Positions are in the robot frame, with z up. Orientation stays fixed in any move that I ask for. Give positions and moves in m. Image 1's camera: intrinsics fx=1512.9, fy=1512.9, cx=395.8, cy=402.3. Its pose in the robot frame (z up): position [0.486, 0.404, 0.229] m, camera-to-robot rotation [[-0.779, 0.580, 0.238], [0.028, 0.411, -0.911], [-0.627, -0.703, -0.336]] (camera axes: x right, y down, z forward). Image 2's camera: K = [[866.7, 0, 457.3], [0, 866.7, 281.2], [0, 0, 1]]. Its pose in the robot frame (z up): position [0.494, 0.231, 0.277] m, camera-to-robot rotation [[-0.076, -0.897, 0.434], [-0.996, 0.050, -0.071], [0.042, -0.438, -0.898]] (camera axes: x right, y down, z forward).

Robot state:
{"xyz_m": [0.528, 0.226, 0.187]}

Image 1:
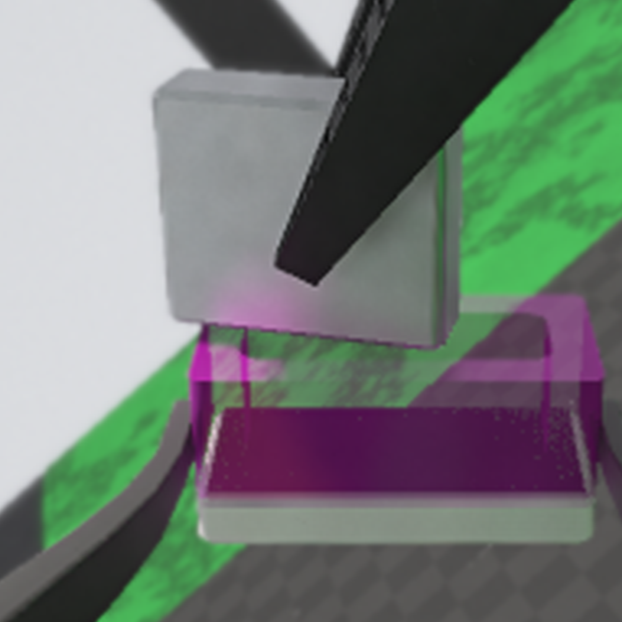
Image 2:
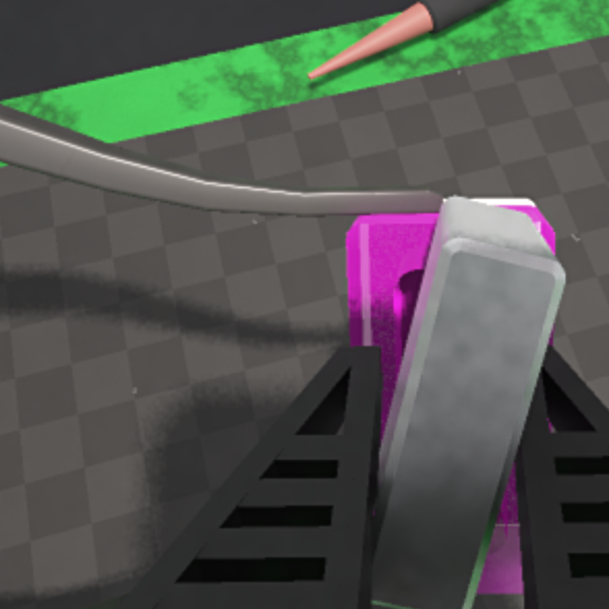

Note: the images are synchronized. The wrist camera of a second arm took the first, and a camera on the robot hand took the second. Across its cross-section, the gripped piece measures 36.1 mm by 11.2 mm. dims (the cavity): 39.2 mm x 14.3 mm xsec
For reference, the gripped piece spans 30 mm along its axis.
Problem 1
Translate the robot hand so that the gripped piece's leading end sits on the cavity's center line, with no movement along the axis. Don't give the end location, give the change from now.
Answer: [-0.008, 0.000, -0.007]
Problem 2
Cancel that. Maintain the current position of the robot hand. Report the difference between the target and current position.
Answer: [0.000, 0.000, 0.000]
